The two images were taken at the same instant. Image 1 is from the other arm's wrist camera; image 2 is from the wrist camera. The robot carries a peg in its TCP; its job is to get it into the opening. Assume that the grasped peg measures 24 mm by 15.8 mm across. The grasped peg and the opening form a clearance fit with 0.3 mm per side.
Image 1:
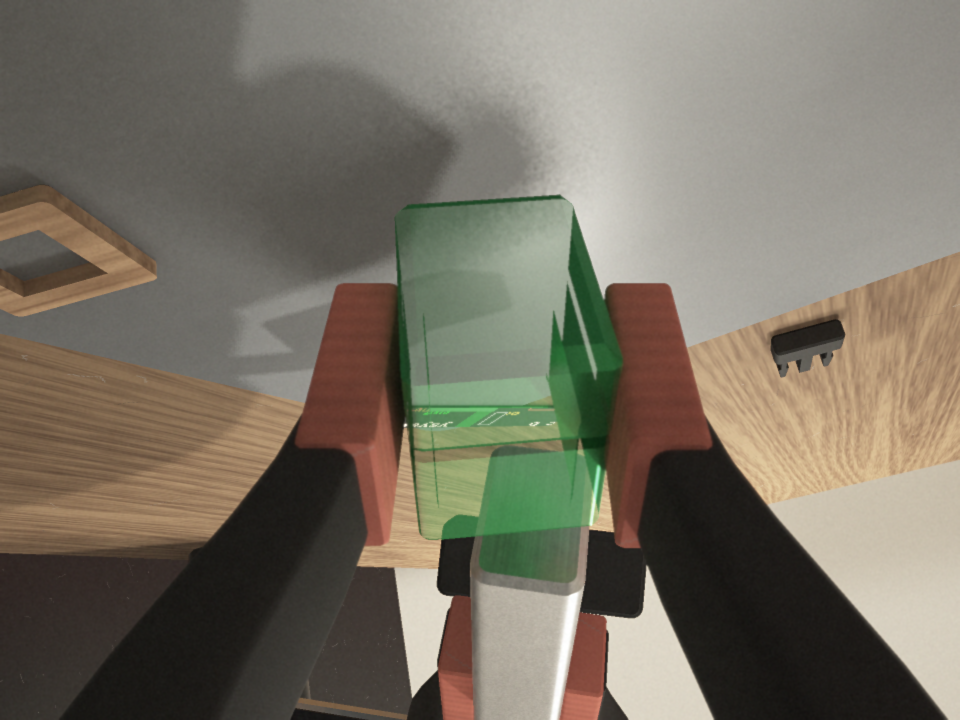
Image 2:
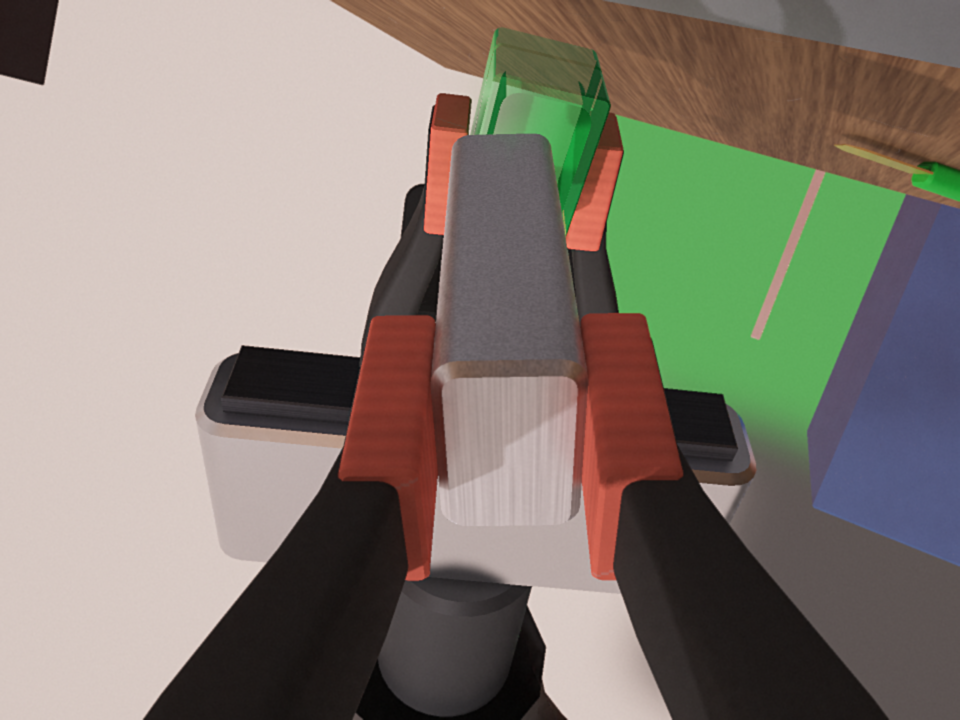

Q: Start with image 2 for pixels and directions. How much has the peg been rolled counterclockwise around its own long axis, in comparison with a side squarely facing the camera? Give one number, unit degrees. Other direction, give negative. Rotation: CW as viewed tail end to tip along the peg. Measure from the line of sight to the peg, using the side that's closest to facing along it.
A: -1
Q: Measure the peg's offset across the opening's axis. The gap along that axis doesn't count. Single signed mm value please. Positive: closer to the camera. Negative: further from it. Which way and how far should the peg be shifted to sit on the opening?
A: -1.4
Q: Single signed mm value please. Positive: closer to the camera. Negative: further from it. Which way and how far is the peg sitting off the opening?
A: 1.4
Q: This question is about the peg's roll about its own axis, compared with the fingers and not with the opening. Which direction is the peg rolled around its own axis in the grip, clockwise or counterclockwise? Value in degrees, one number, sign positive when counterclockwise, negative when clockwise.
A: 0
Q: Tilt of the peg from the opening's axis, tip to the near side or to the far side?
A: Far side
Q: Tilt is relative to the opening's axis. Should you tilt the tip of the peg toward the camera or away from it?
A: toward
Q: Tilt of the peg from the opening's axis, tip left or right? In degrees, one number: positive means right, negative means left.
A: -1
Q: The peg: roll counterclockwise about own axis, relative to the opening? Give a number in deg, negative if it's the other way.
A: 15
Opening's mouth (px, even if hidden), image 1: [496, 438]
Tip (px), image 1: [535, 510]
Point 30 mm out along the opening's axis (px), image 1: [496, 564]
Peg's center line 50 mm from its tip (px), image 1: [522, 658]
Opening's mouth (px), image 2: [532, 164]
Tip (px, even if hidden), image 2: [502, 201]
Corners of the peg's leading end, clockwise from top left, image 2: [458, 139], [543, 137], [541, 257], [464, 258]
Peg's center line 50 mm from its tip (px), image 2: [508, 393]
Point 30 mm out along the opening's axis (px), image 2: [537, 250]
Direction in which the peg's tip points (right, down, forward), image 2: [0.01, -0.60, 0.80]
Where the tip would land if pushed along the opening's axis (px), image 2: [502, 158]
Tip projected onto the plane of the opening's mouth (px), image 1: [539, 436]
